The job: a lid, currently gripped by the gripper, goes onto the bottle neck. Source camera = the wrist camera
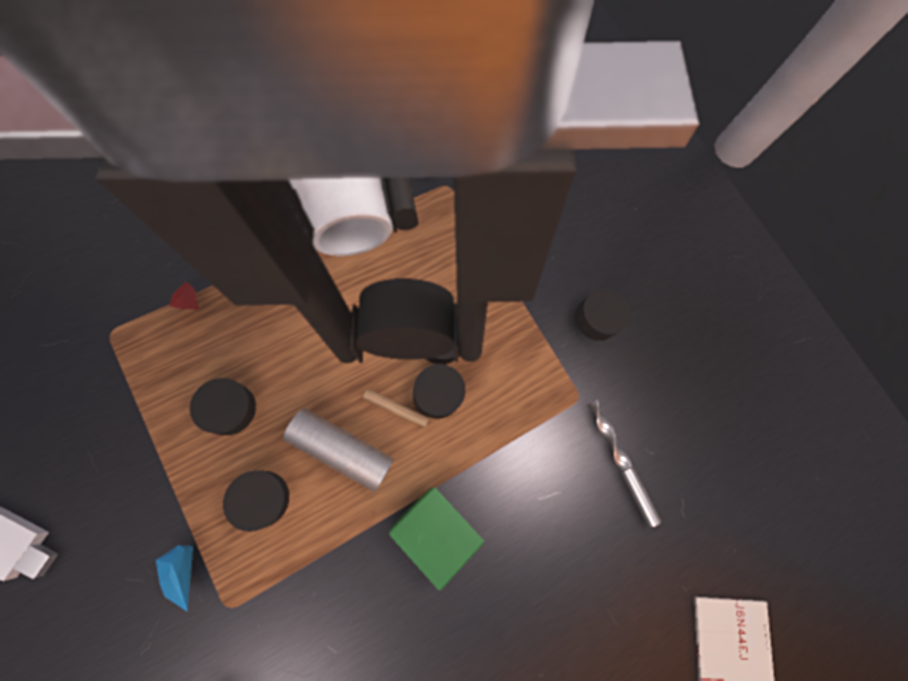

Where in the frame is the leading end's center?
(407, 299)

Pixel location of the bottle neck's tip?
(352, 236)

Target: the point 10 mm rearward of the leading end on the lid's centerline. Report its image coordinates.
(406, 322)

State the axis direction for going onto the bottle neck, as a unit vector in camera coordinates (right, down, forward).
[-0.27, -0.93, 0.24]

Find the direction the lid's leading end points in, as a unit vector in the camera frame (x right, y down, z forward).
[-0.01, -0.94, 0.34]

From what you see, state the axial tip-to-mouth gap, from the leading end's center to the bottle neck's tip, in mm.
30 mm

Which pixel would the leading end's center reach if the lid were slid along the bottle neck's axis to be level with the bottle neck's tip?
(389, 234)

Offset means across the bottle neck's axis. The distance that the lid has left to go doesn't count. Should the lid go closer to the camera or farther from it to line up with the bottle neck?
Closer

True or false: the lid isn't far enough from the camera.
False

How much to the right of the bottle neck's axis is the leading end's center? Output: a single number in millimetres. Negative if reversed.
14

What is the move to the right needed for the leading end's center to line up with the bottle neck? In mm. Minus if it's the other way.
-14

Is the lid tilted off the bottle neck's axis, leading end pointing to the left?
no

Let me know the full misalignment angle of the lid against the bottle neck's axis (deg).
16.4°

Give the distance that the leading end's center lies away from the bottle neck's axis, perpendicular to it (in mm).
15 mm
